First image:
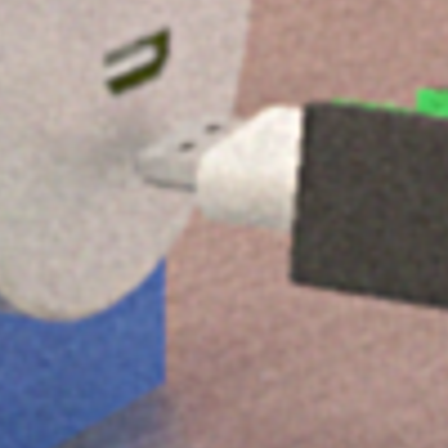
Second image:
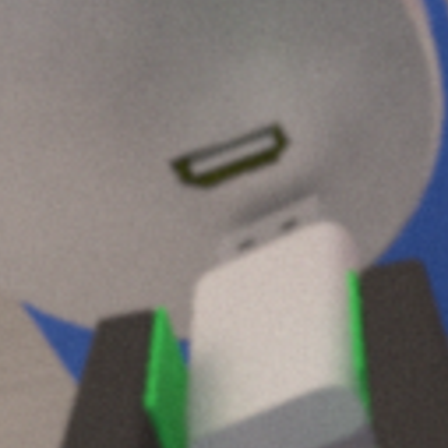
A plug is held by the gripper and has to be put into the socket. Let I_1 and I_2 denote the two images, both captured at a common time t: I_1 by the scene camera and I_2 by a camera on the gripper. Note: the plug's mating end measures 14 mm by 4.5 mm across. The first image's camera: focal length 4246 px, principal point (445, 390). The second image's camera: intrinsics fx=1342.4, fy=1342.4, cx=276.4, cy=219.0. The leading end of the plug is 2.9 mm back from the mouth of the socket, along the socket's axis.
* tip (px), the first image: (167, 152)
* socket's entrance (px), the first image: (137, 63)
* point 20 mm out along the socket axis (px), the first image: (296, 85)
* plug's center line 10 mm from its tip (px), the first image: (245, 163)
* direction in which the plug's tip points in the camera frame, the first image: [-0.90, -0.15, 0.40]
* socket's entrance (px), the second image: (232, 158)
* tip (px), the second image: (275, 228)
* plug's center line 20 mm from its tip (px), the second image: (275, 325)
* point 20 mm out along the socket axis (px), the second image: (227, 249)
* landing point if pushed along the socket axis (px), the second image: (275, 216)
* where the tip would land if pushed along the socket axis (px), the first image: (144, 148)
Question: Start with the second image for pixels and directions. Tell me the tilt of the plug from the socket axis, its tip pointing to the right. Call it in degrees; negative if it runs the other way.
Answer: 0.0
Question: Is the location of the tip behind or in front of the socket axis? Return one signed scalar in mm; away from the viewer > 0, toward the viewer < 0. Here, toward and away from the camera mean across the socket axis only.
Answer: 8.6
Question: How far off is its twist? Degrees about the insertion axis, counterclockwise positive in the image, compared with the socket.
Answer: +5.7
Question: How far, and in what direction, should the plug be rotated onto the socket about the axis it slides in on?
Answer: 5.7 degrees clockwise
